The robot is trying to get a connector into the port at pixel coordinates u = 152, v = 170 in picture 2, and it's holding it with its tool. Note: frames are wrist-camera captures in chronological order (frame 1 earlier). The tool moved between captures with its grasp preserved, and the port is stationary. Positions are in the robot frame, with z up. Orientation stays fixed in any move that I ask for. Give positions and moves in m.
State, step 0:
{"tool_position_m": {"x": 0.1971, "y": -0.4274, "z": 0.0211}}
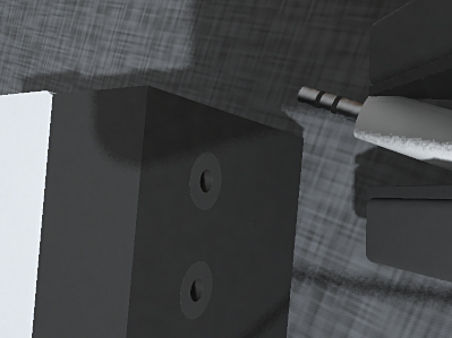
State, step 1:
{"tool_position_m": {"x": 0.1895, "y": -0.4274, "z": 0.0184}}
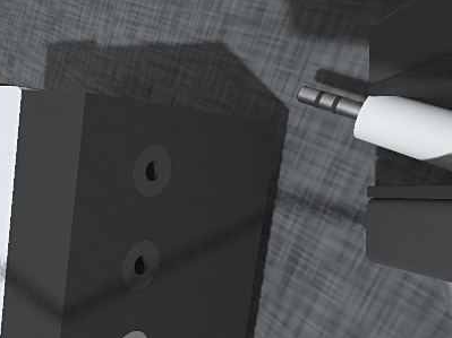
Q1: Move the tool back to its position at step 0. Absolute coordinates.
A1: {"x": 0.1971, "y": -0.4274, "z": 0.0211}
